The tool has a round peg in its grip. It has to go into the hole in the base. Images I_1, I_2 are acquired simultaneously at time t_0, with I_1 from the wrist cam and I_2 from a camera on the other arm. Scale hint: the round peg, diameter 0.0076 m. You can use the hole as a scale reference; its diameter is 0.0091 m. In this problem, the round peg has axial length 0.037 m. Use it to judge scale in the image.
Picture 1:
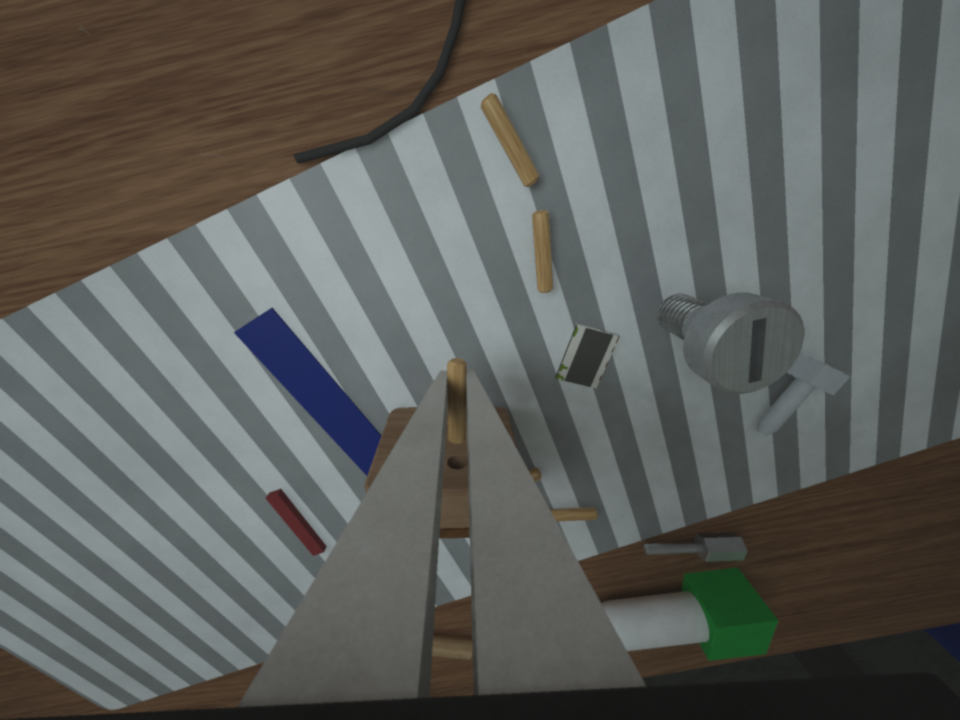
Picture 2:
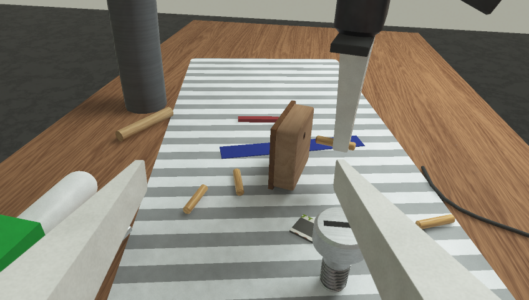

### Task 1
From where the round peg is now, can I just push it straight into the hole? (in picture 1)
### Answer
Yes. It's lined up and straight, so slide it straight in.
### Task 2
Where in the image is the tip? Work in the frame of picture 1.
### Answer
(457, 440)
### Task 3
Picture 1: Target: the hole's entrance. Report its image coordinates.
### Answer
(457, 462)
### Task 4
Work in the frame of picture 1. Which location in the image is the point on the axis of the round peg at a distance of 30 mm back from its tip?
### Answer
(456, 376)
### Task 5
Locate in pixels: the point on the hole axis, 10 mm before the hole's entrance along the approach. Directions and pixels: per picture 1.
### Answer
(457, 443)
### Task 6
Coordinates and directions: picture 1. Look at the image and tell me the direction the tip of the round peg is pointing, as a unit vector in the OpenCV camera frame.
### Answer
[-0.02, 0.92, 0.39]
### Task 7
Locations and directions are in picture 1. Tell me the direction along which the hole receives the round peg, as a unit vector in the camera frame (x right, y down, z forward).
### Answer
[-0.02, 0.92, 0.39]
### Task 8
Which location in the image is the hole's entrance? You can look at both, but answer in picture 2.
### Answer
(304, 136)
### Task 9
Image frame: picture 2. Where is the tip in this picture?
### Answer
(316, 139)
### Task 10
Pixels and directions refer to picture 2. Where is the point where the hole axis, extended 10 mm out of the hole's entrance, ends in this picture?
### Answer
(314, 138)
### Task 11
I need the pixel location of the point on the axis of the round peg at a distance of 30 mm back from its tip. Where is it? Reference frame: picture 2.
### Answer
(348, 145)
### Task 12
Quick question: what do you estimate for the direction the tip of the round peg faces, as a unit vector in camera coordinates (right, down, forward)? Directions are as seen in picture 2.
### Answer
[-0.94, -0.20, 0.27]
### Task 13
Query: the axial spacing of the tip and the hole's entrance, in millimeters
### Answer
11 mm
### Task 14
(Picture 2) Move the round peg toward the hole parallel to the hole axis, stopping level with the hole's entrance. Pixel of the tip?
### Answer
(304, 136)
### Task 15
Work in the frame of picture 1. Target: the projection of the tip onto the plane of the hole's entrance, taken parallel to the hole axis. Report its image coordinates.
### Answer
(457, 462)
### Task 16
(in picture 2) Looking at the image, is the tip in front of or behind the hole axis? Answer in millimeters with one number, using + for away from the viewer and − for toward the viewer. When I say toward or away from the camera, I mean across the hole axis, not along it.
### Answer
0
